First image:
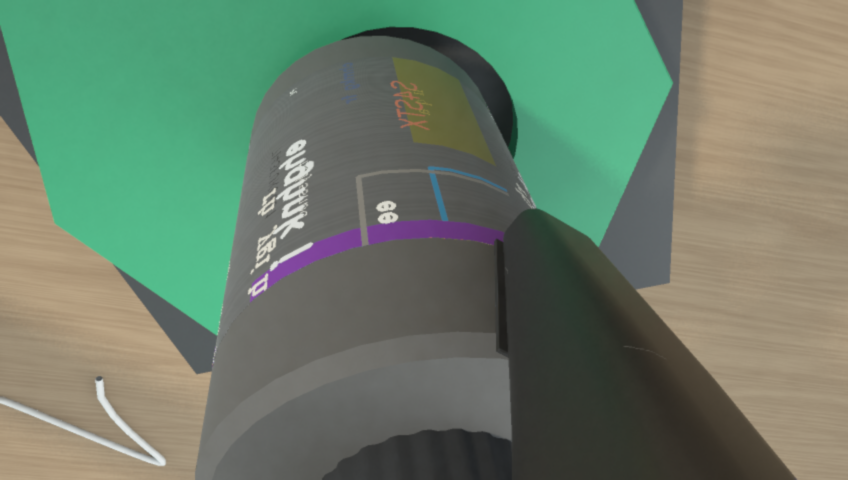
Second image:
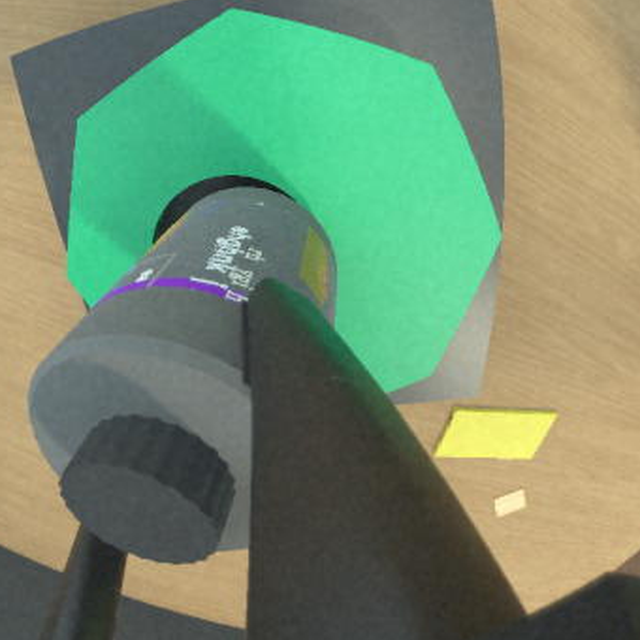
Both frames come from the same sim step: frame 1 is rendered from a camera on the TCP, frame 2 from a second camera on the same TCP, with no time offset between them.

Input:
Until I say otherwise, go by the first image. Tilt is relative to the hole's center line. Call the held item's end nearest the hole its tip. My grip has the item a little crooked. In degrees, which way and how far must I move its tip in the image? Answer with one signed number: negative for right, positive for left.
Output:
-5°

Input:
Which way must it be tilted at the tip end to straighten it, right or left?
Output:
right

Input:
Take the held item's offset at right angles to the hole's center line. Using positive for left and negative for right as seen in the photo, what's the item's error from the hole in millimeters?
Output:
+6.7 mm

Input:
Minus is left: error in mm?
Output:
-6.7 mm
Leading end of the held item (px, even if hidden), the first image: (374, 150)
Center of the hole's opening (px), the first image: (399, 144)
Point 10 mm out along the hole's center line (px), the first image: (400, 164)
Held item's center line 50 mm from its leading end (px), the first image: (393, 280)
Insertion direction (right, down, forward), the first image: [-0.05, -0.63, 0.77]
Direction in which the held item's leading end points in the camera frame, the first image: [-0.14, -0.63, 0.77]
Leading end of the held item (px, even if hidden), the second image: (251, 269)
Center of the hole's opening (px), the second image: (234, 259)
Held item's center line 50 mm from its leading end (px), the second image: (216, 347)
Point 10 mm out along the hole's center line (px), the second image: (231, 270)
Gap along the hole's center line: 4.7 mm
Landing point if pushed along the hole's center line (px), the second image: (252, 263)
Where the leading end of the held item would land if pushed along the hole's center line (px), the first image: (374, 141)
